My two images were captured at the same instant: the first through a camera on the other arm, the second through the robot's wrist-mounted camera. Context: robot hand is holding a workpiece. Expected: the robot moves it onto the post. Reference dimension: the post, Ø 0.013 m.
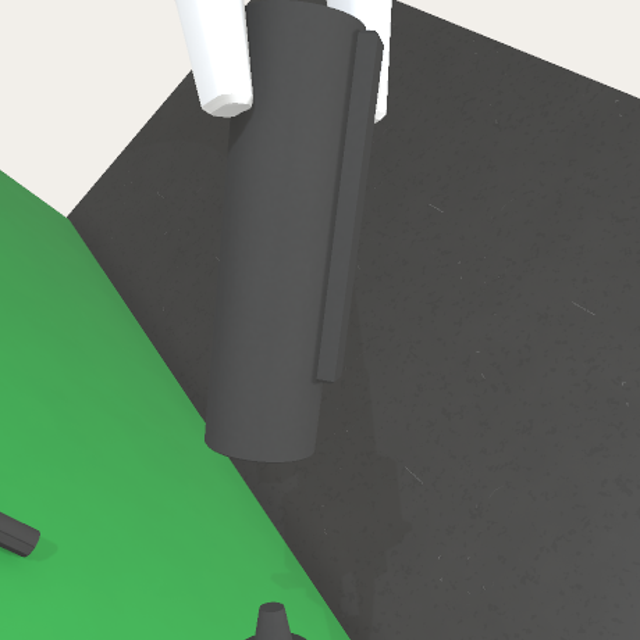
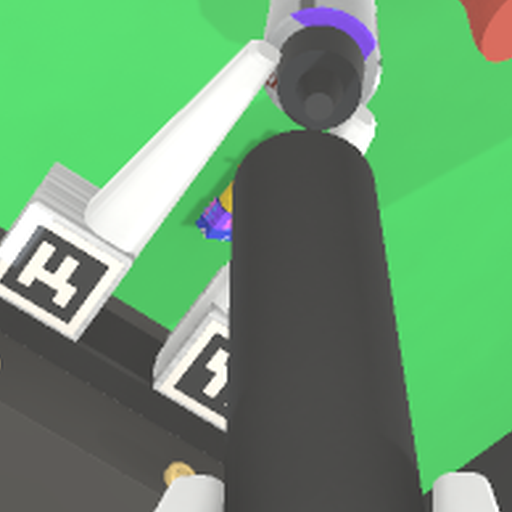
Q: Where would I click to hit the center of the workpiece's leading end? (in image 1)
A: [259, 445]

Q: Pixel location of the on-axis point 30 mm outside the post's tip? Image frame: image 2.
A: [315, 198]

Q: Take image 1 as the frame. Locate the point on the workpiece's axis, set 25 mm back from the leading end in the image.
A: [277, 275]

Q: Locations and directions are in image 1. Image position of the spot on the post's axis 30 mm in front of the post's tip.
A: [263, 416]

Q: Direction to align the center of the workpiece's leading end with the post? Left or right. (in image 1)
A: Right

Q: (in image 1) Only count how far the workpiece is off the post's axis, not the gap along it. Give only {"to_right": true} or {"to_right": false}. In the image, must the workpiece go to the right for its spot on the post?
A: {"to_right": true}

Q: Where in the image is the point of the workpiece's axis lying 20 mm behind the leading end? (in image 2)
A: [310, 301]

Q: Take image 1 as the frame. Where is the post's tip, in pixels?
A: [271, 607]

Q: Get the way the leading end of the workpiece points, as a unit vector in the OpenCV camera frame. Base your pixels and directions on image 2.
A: [-0.08, -0.43, 0.90]

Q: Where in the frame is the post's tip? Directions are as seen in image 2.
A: [318, 106]

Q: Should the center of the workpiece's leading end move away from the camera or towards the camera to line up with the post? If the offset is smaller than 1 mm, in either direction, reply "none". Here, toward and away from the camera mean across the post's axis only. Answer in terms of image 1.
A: Away

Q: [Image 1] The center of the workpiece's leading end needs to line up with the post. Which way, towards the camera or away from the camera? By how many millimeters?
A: Away, 1 mm

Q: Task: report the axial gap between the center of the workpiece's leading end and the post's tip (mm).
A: 26 mm

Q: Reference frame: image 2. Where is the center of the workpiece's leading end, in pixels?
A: [304, 189]

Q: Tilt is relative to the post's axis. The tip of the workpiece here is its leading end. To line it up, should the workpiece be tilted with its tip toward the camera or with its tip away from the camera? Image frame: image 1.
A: Tilt it 7° with its tip toward the camera.

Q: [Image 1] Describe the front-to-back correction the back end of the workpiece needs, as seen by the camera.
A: Leaning away from the camera

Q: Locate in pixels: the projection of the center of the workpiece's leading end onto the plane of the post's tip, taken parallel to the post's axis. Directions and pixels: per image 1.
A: [267, 611]

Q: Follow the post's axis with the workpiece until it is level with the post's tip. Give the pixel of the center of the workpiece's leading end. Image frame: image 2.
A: [308, 112]

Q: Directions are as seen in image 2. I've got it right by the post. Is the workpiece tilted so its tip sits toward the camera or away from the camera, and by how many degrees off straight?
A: Tip toward the camera, 10°
